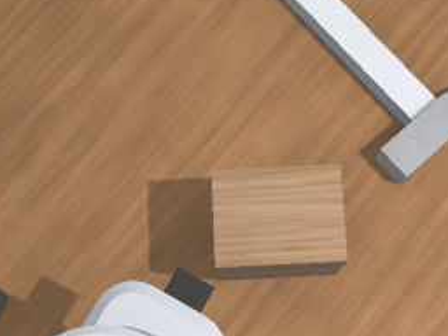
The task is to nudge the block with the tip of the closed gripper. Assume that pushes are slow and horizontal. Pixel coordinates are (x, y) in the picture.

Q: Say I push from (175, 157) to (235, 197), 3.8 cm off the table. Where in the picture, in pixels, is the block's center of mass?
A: (277, 225)

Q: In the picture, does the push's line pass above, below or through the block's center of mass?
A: Through it

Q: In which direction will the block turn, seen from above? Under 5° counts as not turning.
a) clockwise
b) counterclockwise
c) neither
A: c
